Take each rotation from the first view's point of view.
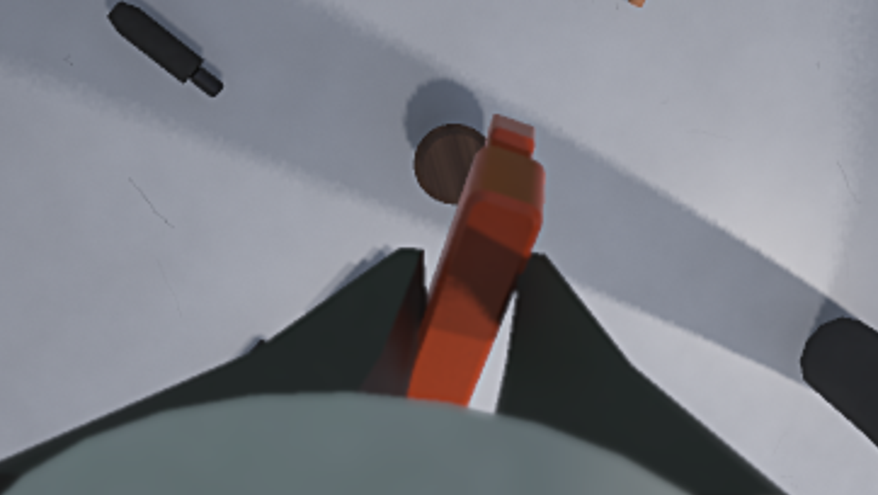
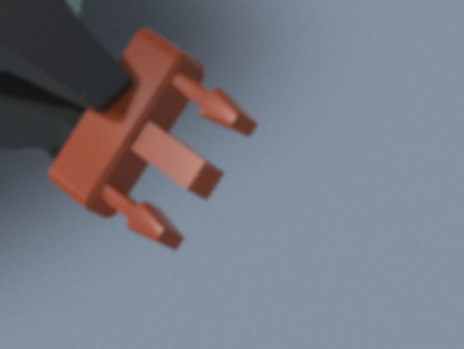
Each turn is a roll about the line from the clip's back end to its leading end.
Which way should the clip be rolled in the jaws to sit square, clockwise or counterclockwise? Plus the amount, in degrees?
counterclockwise, 19°
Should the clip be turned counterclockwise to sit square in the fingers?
yes
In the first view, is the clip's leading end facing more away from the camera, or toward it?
away
